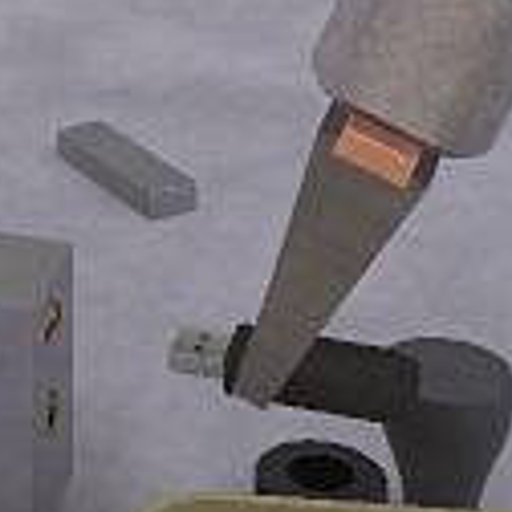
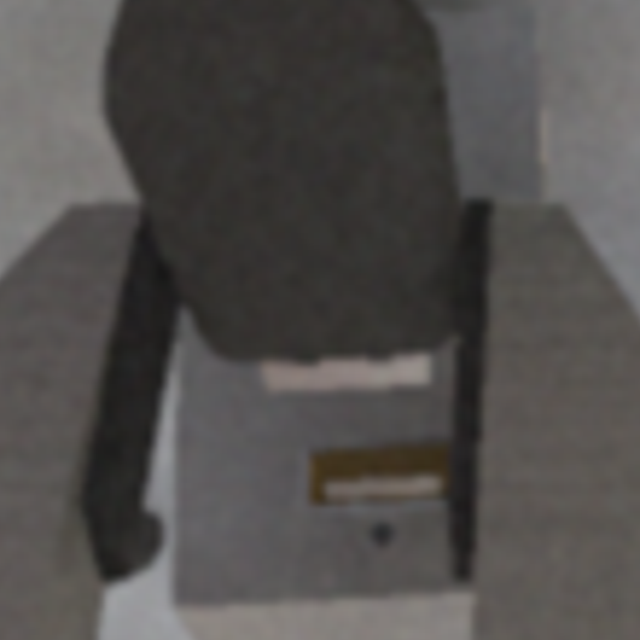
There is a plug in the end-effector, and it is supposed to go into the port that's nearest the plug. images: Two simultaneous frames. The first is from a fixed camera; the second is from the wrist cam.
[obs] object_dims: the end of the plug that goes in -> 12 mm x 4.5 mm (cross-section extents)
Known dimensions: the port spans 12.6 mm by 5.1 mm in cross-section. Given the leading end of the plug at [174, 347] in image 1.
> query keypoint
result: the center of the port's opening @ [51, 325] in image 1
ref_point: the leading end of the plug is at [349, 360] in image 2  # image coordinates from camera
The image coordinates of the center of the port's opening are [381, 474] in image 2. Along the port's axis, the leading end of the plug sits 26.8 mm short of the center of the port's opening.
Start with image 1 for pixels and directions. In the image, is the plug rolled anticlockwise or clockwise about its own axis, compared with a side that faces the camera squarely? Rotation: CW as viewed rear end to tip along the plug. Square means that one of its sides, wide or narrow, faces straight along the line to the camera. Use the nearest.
Anticlockwise
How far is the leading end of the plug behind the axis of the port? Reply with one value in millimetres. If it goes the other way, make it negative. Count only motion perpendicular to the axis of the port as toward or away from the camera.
0
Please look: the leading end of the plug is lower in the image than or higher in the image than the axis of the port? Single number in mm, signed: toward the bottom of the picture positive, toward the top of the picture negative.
0
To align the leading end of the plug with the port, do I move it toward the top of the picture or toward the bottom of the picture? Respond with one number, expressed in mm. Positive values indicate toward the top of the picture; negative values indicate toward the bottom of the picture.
0
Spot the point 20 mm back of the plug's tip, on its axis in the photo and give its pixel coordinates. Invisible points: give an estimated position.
[269, 364]
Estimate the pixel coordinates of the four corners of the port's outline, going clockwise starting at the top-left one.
[59, 301], [59, 322], [43, 350], [43, 328]
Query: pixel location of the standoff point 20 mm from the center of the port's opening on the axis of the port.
[142, 341]
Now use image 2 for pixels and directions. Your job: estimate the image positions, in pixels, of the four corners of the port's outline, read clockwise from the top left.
[307, 450], [453, 443], [455, 499], [308, 507]
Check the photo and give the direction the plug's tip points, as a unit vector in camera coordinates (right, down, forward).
[0.00, 0.39, 0.92]
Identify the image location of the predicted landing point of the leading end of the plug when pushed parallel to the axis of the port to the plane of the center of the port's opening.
[381, 473]
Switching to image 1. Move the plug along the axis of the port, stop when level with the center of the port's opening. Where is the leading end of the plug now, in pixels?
[51, 326]
